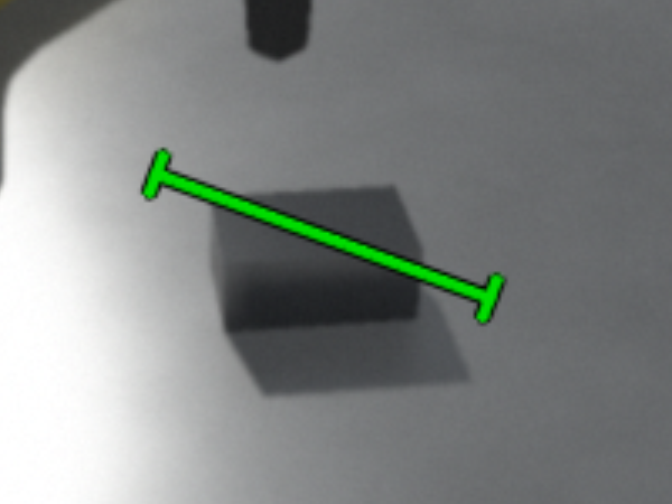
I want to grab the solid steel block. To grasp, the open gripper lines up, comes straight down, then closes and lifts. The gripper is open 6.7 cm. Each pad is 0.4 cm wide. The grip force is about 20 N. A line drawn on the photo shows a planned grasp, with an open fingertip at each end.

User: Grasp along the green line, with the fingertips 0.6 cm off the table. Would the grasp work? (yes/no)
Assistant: no
